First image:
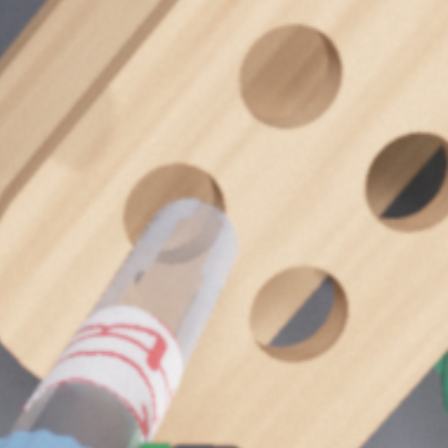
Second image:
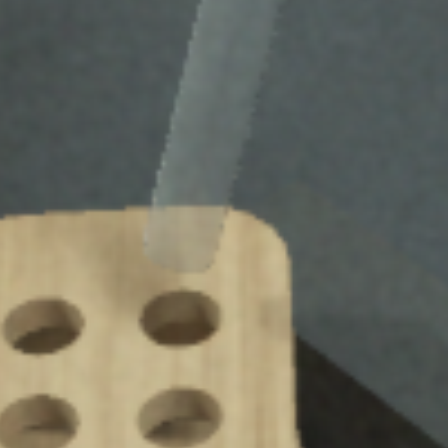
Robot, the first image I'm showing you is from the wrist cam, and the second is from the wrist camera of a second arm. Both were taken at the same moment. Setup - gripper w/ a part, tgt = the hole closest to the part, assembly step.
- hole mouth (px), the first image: (174, 214)
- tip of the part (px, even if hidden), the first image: (191, 242)
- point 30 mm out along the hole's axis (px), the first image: (261, 312)
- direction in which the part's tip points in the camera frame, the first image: [0.26, -0.32, 0.91]
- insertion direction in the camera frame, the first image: [-0.12, -0.35, 0.93]
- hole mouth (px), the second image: (181, 318)
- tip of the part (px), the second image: (177, 256)
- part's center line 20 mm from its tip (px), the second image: (217, 97)
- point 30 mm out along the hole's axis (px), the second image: (156, 112)
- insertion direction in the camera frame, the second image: [0.06, 0.60, 0.80]
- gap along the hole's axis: 9 mm
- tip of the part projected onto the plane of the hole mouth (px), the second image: (184, 315)
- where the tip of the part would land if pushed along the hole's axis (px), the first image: (168, 215)
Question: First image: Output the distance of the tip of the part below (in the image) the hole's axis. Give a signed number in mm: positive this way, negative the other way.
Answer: 0
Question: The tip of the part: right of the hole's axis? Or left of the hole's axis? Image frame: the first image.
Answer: left
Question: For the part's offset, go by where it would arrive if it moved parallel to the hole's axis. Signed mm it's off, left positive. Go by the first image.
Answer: 1 mm
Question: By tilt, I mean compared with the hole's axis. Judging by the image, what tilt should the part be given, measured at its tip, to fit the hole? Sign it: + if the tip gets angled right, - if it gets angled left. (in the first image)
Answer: -22°
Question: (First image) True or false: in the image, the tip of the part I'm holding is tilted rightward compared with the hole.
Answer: True
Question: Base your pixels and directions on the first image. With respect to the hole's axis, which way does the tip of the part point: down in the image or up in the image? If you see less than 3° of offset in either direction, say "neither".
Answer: neither
